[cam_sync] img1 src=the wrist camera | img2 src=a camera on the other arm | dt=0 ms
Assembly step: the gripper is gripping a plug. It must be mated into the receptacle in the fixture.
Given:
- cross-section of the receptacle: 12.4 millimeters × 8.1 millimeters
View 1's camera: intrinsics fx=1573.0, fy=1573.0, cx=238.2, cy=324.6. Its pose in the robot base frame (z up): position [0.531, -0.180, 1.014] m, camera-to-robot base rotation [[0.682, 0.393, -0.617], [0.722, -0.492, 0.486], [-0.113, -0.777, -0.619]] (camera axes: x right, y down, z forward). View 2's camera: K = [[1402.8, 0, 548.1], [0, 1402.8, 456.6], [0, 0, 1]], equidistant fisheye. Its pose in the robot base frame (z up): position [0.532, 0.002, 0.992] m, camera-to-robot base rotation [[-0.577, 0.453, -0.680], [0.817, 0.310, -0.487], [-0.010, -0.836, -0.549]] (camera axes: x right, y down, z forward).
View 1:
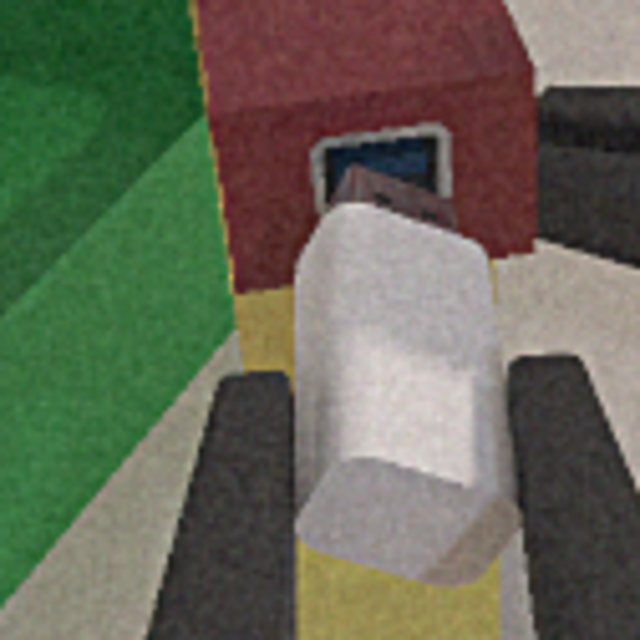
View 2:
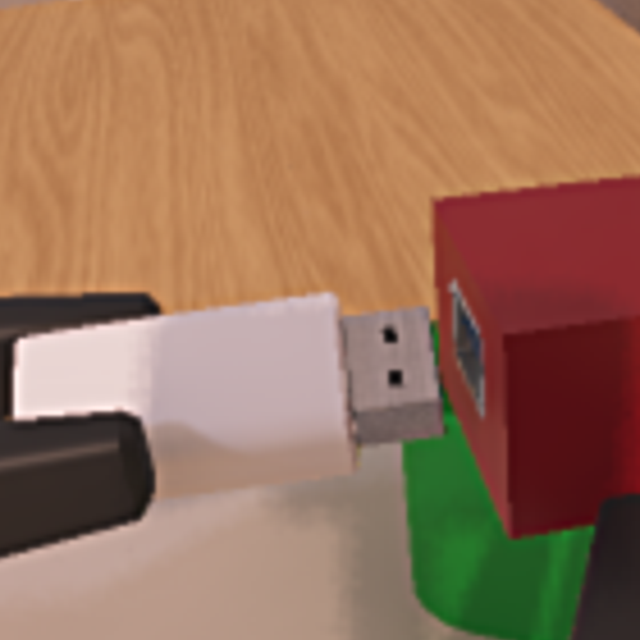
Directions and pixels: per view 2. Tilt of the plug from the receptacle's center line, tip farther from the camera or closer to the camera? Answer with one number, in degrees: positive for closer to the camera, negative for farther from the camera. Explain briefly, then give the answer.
If it were straight, the plug would be seen about 81° from end-on
It's seen about 88° from end-on
Its tail end leans 88 - 81 = 7° farther from the camera, so its tip points closer to the camera
Final answer: 7
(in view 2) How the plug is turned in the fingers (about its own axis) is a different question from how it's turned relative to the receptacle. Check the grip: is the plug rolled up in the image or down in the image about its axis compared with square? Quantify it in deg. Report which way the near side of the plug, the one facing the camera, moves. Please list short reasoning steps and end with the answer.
Across its tip, its midline runs from (429, 323) to (444, 419)
Square in the fingers, that would run from (431, 343) to (442, 399)
So it's rolled about 28° down in the image
Final answer: down, 28°
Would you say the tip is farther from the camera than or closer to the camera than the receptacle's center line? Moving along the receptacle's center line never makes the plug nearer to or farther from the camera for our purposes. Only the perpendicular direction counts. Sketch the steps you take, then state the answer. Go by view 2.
View 2: tip at (437, 370), receptacle at (467, 346)
View 1: tip at (387, 208), receptacle at (381, 172)
Let g be the gap along the axis, d the offset away from view 2's camera, and s the offset downward in view 2
s ≈ 2.0 mm
In view 2 it looks 3.6 mm out along the axis: 0.98 g + 0.18 d = 3.6
In view 1 it looks -0.4 mm across the axis (right is positive): -0.94 d + 0.35 s = -0.4
Solving: g = 3.5 mm, d = 1.2 mm
Final answer: farther
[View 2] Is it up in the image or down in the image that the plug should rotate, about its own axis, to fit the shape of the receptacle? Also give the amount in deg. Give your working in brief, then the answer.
Across its tip, its midline runs from (429, 323) to (444, 419)
Matched to the receptacle, that would run from (431, 343) to (442, 399)
So it's rolled about 28° down in the image
Final answer: up, 28°
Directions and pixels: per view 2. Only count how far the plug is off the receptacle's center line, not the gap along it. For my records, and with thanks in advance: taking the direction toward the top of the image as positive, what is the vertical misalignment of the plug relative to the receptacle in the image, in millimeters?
-2.0 mm
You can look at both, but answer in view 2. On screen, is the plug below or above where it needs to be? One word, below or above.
below
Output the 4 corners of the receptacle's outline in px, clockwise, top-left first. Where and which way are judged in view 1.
(321, 148), (438, 132), (440, 196), (327, 211)
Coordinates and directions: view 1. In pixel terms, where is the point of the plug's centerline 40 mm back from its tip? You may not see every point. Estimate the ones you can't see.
(405, 488)
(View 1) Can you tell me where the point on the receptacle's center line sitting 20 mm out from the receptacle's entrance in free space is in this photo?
(411, 284)
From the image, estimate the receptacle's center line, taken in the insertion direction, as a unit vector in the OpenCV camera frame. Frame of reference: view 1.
[-0.07, -0.62, 0.79]
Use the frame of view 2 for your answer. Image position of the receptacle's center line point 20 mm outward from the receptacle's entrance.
(279, 374)
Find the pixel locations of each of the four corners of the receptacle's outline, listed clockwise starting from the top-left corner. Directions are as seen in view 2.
(453, 287), (480, 340), (482, 409), (456, 353)
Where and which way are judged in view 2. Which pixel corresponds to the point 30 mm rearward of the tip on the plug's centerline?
(157, 408)
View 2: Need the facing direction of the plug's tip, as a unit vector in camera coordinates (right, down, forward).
[0.99, -0.13, 0.10]
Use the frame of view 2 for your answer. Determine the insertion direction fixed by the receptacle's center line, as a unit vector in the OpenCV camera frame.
[0.96, -0.16, 0.22]
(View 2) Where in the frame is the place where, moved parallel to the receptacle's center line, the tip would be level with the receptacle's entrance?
(468, 365)
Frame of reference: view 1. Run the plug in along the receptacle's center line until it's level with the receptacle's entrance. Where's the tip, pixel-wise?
(383, 190)
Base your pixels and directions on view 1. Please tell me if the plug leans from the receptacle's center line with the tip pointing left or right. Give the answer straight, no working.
right
